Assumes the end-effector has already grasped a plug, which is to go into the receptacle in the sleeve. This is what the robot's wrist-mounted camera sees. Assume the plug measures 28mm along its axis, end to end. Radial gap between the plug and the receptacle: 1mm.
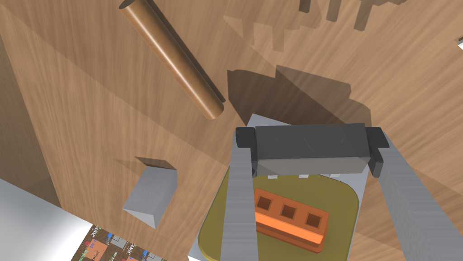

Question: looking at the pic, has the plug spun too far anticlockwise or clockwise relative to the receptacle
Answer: anticlockwise
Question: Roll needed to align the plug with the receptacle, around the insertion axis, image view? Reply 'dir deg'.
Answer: cw 22
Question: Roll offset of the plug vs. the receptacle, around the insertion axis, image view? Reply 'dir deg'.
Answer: ccw 22
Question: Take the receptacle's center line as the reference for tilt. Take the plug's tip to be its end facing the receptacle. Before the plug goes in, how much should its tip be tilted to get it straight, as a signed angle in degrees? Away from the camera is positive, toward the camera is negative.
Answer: -6°
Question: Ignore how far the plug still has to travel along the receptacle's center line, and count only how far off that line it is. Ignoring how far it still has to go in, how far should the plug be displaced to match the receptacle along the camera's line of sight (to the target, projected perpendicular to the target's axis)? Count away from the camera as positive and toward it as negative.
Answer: -1 mm
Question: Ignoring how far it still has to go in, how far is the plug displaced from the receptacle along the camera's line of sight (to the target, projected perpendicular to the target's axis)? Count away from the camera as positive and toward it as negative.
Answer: +1 mm
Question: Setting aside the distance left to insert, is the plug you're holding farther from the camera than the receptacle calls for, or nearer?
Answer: Farther
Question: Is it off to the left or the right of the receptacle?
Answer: right
